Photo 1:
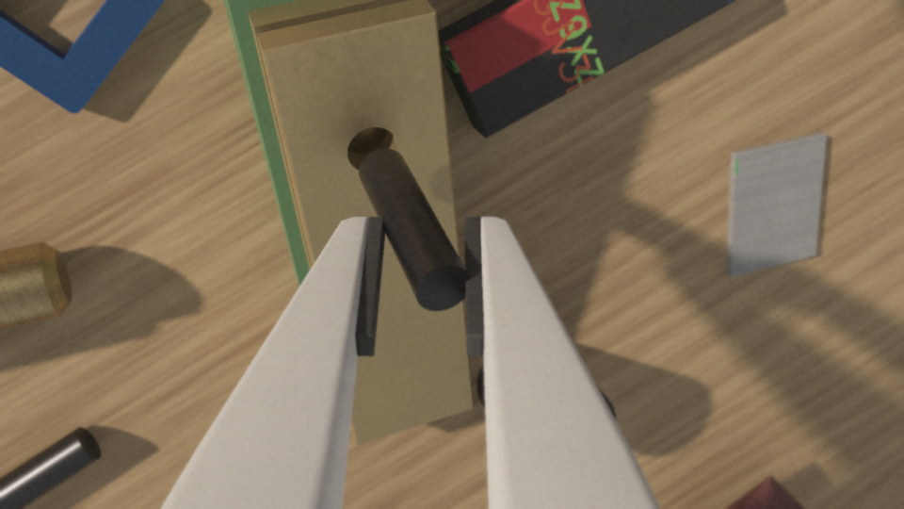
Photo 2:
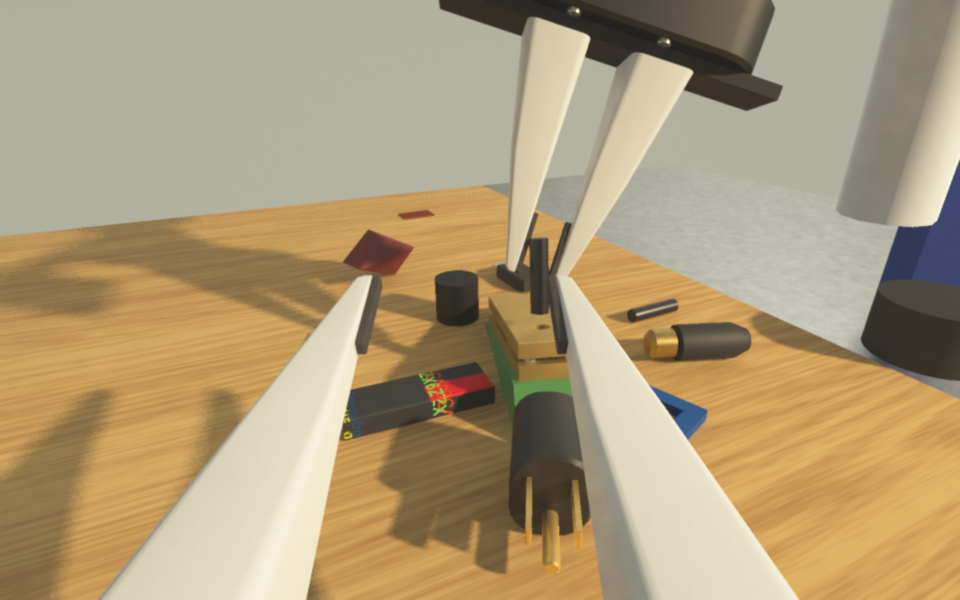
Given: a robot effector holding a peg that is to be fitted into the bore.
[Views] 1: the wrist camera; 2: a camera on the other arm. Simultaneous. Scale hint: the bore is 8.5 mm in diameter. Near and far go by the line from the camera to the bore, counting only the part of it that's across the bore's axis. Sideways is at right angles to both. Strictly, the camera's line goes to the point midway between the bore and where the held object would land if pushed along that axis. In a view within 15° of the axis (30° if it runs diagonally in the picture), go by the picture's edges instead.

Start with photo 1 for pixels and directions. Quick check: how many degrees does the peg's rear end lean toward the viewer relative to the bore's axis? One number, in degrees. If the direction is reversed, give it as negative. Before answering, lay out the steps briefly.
If it were straight, the peg would be seen about 35° from end-on
It's seen about 35° from end-on
Its rear end leans 35 - 35 = 0°
Answer: 0
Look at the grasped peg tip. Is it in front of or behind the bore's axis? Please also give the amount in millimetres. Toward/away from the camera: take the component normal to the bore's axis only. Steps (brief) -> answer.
Photo 1: leading end at [382, 169], bore at [372, 150]
Photo 2: leading end at [539, 312], bore at [540, 326]
Let g be the gap along the axis, d the offset away from photo 1's camera, and s the offset to the right in photo 1
s ≈ 0.0 mm
In photo 1 it looks 3.5 mm out along the axis: 0.55 g + 0.83 d = 3.5
In photo 2 it looks 5.9 mm out along the axis: 0.97 g + 0.23 d - 0.12 s = 5.9
Solving: g = 6.0 mm, d = 0.2 mm
Answer: 0.2 mm behind
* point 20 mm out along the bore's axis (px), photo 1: [407, 217]
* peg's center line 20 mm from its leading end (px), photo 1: [419, 242]
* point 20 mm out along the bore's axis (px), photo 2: [539, 279]
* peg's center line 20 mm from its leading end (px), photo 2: [539, 264]
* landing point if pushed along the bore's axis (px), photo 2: [540, 326]
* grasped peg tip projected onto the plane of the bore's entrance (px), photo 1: [372, 150]
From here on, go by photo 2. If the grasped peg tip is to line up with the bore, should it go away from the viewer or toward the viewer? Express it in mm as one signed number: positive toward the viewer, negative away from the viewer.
+0.1
